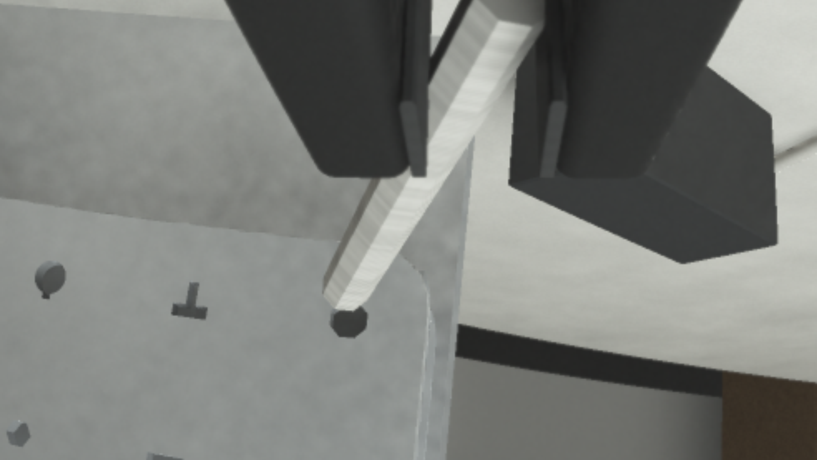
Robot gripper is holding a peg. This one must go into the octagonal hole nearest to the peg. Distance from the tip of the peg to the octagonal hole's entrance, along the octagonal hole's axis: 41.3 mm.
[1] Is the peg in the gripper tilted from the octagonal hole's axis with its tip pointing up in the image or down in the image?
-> Down
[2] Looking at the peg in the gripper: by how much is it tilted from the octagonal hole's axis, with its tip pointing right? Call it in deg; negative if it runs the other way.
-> -18
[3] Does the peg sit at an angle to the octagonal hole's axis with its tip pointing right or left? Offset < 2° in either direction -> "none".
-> Left
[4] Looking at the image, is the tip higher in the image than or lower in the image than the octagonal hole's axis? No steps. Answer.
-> Lower
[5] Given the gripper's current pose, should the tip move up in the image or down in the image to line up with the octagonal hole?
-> Up
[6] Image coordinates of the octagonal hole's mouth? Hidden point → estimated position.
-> [348, 319]
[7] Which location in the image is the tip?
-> [345, 288]
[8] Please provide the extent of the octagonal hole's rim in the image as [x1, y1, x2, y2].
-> [329, 301, 367, 338]
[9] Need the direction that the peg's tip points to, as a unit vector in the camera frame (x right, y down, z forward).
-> [-0.32, 0.55, 0.77]
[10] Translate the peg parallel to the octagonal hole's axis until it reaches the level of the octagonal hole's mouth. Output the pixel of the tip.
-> [375, 345]
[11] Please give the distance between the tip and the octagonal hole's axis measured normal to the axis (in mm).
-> 7.1
